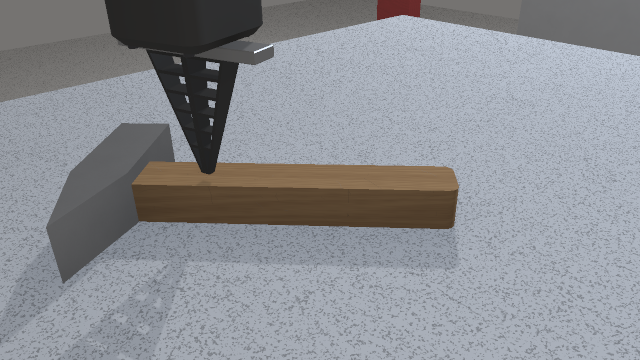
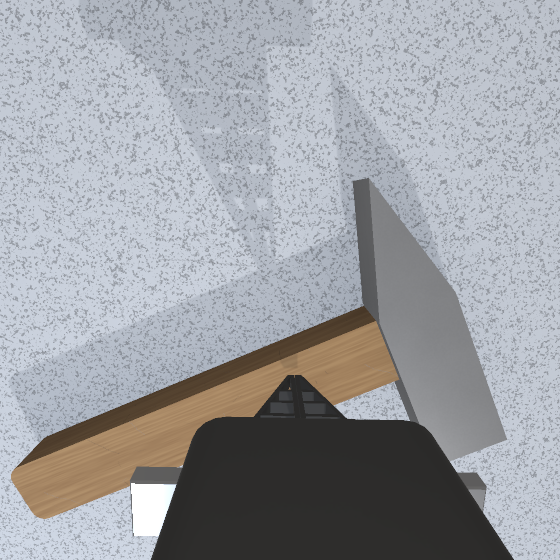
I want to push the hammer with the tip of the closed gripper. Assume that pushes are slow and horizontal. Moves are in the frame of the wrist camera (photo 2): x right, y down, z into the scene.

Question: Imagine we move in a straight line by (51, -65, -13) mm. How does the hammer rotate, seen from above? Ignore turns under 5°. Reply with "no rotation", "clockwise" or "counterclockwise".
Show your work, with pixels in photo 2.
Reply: The push goes from (294, 379) to (428, 217).
In photo 2, it goes mostly up.
The center of mass is at (400, 345). Projected to the push's height, it's at (409, 355).
The push's line passes left of the center of mass.
Pushing up, left of the center of mass, turns it clockwise.
Answer: clockwise

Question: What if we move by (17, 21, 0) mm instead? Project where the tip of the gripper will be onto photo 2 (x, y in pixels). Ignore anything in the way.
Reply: (334, 430)

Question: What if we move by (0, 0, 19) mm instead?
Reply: (292, 369)
